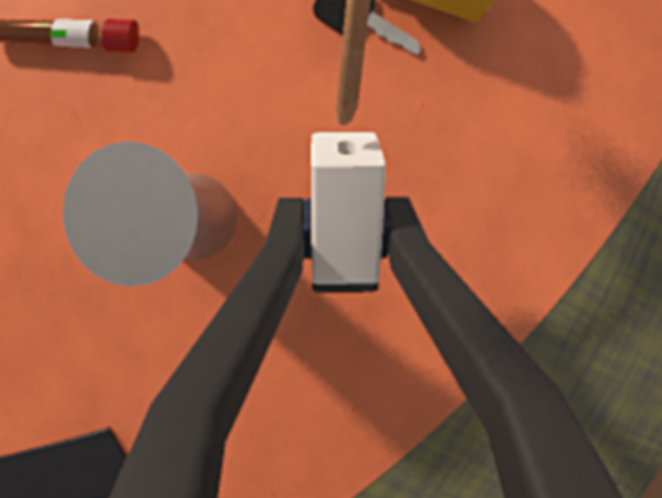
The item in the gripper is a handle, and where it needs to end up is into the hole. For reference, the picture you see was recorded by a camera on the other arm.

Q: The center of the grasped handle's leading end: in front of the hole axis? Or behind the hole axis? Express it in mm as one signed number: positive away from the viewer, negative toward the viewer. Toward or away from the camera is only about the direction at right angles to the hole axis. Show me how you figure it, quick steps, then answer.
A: Leading end at (345, 122), hole at (346, 147)
Gap along the axis ≈ 7.3 mm
Pushed straight in, it lands at (345, 147)
Its miss has a component of 0.3 px toward the viewer
Scale that way ≈ 1.27 px/mm
Offset = 0.3 / 1.27 = 0.2 mm
Answer: -0.2

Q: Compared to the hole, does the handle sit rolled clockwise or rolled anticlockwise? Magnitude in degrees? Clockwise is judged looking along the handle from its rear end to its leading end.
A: clockwise, 24 degrees

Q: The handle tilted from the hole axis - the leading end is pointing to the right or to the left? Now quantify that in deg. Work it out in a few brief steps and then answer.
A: Leading end at (345, 122)
30 mm back along its center line: (357, 10)
If it were straight, that would be at (346, 9)
The difference has a component of 11.2 px to the right
At about 3.91 px/mm, that's 11.2 / 3.91 = 2.9 mm
Its rear end leans asin(2.9 / 30) = 6° that way, so its leading end points to the left
Answer: left, 6 degrees
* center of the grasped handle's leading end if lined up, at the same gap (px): (346, 121)
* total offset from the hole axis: 0.5 mm
